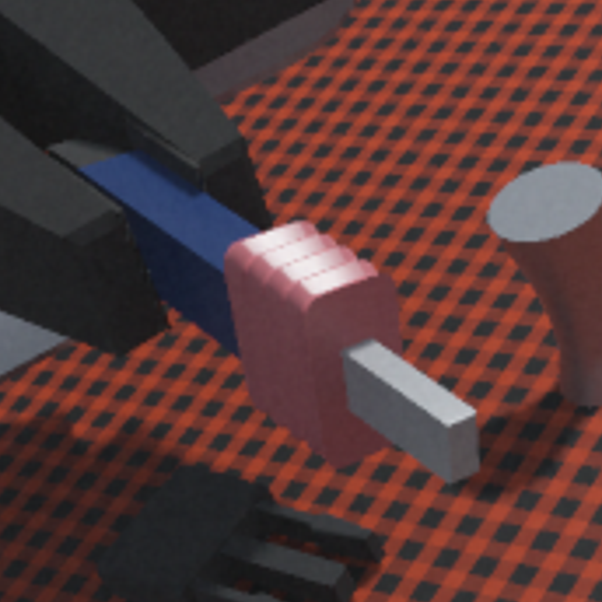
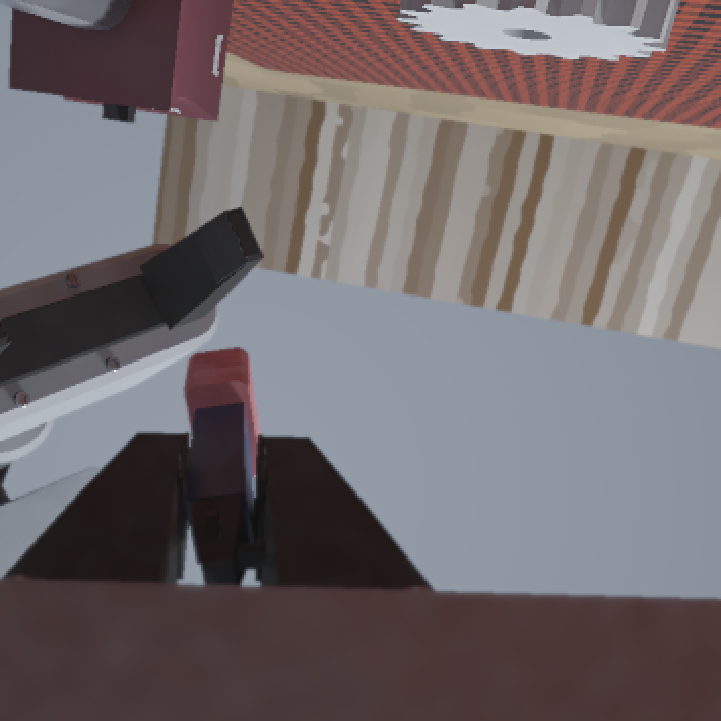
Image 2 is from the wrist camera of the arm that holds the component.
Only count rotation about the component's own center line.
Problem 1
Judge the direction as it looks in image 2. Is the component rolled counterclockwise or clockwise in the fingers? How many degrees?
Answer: Counterclockwise, 10 degrees
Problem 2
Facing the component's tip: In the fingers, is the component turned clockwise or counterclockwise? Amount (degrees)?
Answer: Clockwise, 10 degrees
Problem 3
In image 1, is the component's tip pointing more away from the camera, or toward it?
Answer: Toward
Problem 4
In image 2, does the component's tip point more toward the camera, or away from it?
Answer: Away
